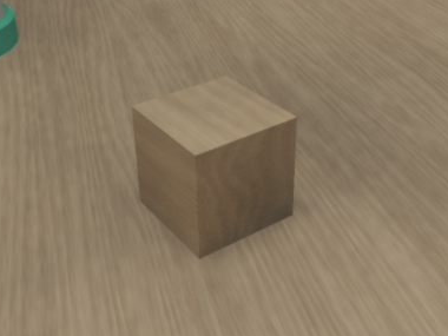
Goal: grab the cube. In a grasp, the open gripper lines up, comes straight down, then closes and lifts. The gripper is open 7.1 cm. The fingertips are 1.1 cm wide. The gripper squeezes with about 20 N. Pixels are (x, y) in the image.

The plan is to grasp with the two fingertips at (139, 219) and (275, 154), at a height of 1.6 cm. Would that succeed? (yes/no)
yes
